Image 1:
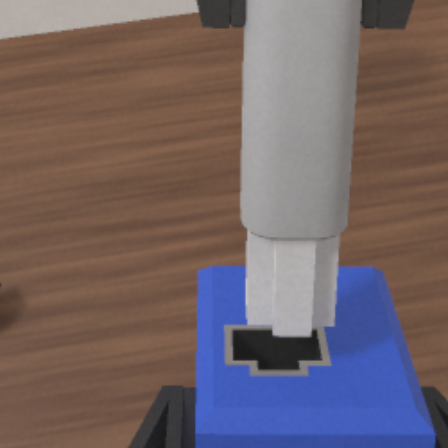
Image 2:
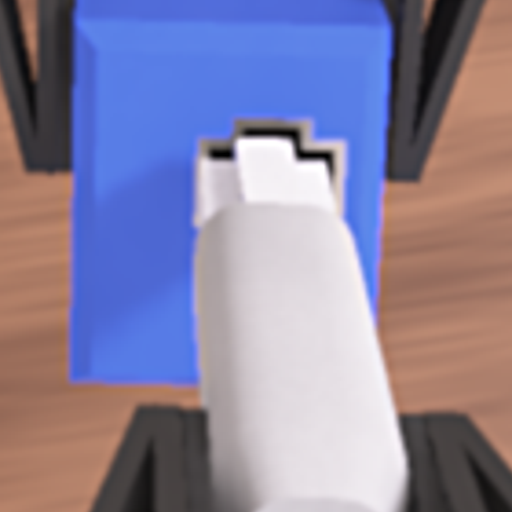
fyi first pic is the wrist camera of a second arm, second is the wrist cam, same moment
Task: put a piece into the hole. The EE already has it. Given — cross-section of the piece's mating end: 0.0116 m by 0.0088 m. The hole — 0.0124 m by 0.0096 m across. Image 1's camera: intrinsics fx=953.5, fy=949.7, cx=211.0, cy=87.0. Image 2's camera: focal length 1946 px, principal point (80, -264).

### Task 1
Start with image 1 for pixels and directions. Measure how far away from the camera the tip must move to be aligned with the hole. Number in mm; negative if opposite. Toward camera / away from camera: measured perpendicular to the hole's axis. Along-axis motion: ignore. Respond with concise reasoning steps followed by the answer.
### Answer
Image 1: tip at (288, 313), hole at (276, 344)
Image 2: tip at (261, 192), hole at (269, 183)
Let g be the gap along the axis, d the offset away from image 1's camera, and s the offset to the right in image 1
s ≈ 1.6 mm
In image 1 it looks 4.2 mm out along the axis: 0.81 g + 0.58 d = 4.2
In image 2 it looks 0.7 mm out along the axis: 0.43 g + 0.86 d - 0.25 s = 0.7
Solving: g = 6.7 mm, d = -2.0 mm
Final answer: 2.0
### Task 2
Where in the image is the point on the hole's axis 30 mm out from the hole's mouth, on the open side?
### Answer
(283, 152)
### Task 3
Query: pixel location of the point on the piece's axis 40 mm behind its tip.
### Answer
(300, 35)
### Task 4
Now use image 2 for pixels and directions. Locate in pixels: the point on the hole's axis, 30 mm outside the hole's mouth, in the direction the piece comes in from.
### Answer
(295, 344)
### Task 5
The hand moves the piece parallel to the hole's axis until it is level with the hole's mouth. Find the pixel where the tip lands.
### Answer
(256, 161)
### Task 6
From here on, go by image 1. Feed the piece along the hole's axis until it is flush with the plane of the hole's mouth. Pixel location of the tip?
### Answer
(286, 354)
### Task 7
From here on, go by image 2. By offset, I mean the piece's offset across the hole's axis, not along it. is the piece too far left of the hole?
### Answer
yes
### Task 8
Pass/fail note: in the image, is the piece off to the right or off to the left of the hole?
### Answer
Off to the left
